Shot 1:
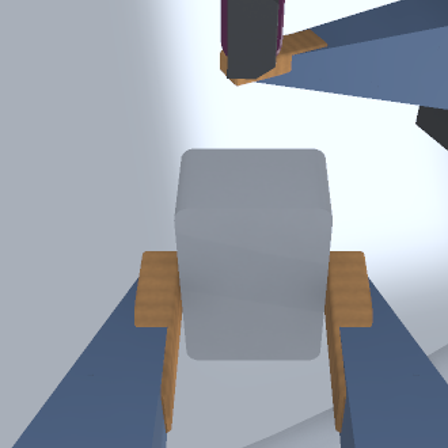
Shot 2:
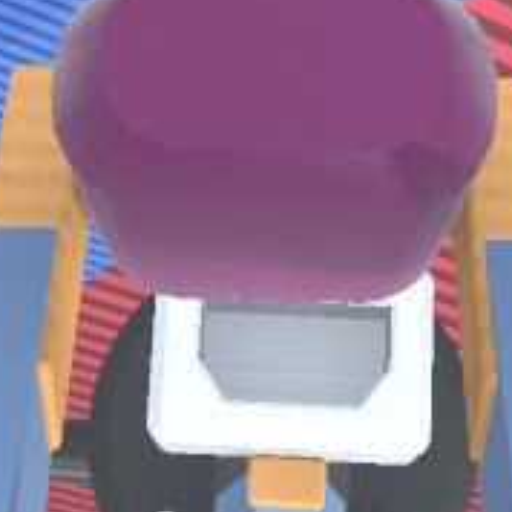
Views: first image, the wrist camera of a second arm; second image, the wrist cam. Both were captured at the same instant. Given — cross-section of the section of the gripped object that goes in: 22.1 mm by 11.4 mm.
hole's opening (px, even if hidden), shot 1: x=254, y=225
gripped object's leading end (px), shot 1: x=252, y=36
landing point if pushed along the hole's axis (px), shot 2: x=267, y=346
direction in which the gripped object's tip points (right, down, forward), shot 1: [0.00, 0.69, -0.73]
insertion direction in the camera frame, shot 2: [0.00, 0.29, 0.96]
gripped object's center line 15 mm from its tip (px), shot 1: x=252, y=6
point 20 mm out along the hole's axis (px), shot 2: x=298, y=324

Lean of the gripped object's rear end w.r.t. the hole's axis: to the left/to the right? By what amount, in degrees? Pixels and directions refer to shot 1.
0 deg

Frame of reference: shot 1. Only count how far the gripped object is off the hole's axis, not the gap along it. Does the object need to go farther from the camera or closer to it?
Farther from the camera, by 3.3 mm.

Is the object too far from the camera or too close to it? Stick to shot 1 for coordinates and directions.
Too close to the camera, by 3.3 mm.

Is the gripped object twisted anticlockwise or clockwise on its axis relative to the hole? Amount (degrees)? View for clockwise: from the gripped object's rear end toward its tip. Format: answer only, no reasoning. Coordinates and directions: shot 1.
anticlockwise, 1 deg
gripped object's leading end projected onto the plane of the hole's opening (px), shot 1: x=251, y=210
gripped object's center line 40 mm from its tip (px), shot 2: x=274, y=83
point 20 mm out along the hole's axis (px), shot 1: x=254, y=156
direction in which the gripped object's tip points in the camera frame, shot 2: [0.00, 0.29, 0.96]
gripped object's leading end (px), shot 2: x=270, y=233
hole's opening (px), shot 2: x=294, y=352
